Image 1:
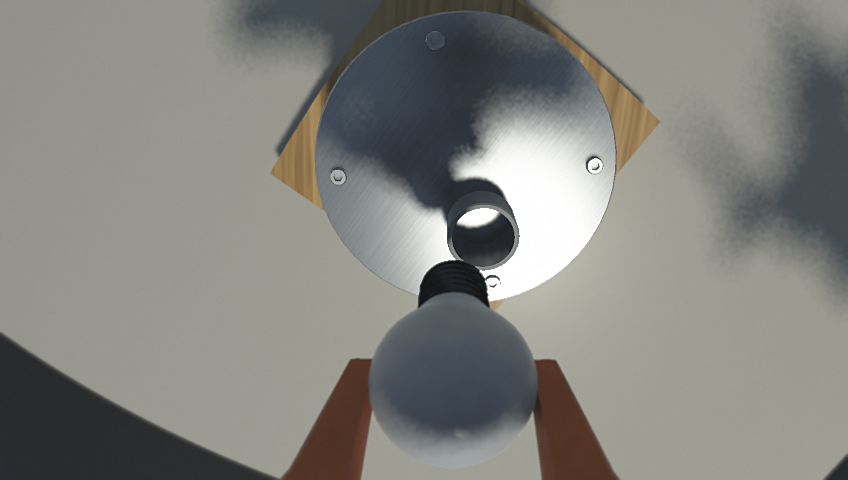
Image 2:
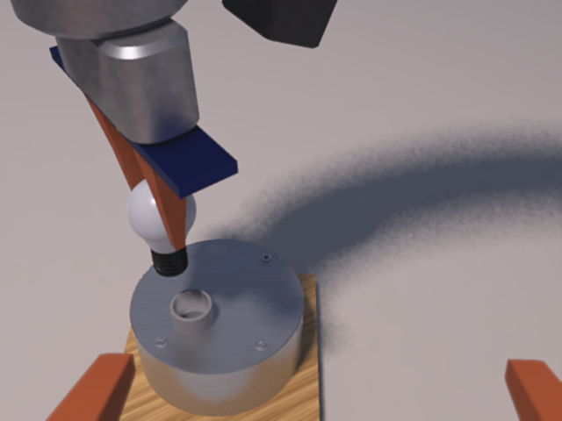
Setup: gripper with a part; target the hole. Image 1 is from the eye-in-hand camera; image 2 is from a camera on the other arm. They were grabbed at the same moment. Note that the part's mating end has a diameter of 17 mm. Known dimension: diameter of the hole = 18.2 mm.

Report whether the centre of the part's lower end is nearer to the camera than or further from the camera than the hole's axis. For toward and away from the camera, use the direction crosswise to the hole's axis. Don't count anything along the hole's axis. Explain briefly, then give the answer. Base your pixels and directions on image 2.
Image 2: leading end at [171, 265], hole at [191, 304]
Image 1: leading end at [453, 288], hole at [483, 238]
Let g be the gap along the axis, d the offset away from image 2's camera, and s the offset to the right in image 2
s ≈ -6.5 mm
In image 2 it looks 20.0 mm out along the axis: 0.64 g + 0.77 d + 0.01 s = 20.0
In image 1 it looks 11.2 mm out along the axis: 0.39 g - 0.47 d - 0.79 s = 11.2
Solving: g = 23.5 mm, d = 6.6 mm
So: further
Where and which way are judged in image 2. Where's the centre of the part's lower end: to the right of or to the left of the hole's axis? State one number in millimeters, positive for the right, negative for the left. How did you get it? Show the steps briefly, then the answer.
Leading end at [171, 265], hole at [191, 304]
Gap along the axis ≈ 23.4 mm
Pushed straight in, it lands at [176, 296]
Its miss has a component of 13.0 px to the left
Scale that way ≈ 2.0 px/mm
Offset = 13.0 / 2.0 = 6.5 mm
So: -6.5
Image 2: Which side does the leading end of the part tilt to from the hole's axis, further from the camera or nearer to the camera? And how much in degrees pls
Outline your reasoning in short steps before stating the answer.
If it were straight, the part would be seen about 44° from end-on
It's seen about 44° from end-on
Its tail end leans 44 - 44 = 0°
So: 0°
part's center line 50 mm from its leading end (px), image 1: [452, 439]
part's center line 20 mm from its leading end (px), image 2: [166, 235]
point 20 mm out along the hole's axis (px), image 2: [187, 277]
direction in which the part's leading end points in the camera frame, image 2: [-0.01, 0.75, 0.66]
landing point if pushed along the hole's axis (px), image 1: [453, 249]
